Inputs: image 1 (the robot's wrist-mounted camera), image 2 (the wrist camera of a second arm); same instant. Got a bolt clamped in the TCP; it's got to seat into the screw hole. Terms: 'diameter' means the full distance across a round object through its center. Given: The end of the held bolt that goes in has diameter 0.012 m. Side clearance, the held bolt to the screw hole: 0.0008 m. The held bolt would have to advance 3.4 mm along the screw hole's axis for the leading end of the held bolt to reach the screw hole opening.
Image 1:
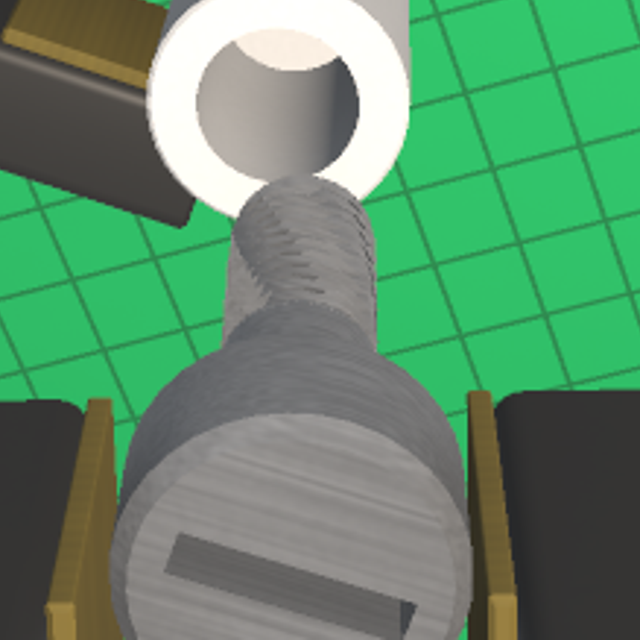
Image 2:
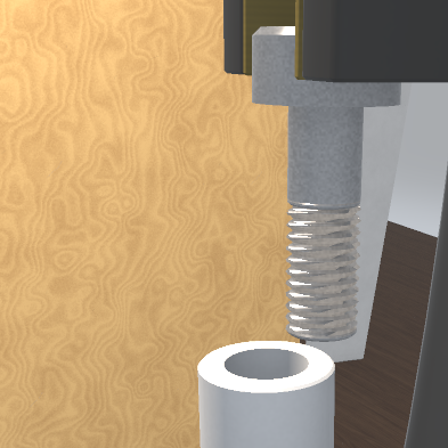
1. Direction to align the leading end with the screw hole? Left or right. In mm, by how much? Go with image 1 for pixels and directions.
3.4 mm left
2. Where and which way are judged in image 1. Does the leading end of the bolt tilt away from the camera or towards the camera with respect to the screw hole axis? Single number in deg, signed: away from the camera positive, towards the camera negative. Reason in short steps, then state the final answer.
Leading end at (303, 238)
30 mm back along its center line: (296, 434)
If it were straight, that would be at (283, 425)
The difference has a component of 7.7 px away from the camera
At about 13.08 px/mm, that's 7.7 / 13.08 = 0.6 mm
Its back end leans asin(0.6 / 30) = 1° that way, so its leading end points towards the camera
Final answer: -1
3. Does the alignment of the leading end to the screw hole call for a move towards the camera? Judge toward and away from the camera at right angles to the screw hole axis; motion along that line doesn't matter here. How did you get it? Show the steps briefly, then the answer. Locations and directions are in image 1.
Image 1: leading end at (303, 238), screw hole at (277, 105)
Image 2: leading end at (321, 331), screw hole at (266, 363)
Let g be the gap along the axis, d the offset away from image 1's camera, and s the offset to the right in image 1
s ≈ 3.4 mm
In image 1 it looks 10.3 mm out along the axis: 0.37 g + 0.93 d - 0.02 s = 10.3
In image 2 it looks 5.1 mm out along the axis: 0.93 g + 0.06 d + 0.36 s = 5.1
Solving: g = 3.5 mm, d = 9.7 mm
Final answer: yes
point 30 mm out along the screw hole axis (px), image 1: (253, 267)
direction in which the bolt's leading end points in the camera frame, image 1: [0.00, -0.26, 0.96]
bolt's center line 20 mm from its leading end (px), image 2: (323, 210)
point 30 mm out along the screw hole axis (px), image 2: (264, 175)
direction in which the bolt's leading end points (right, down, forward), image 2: [-0.01, 0.97, 0.25]
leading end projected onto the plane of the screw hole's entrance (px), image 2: (321, 351)
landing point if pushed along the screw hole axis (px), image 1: (304, 220)
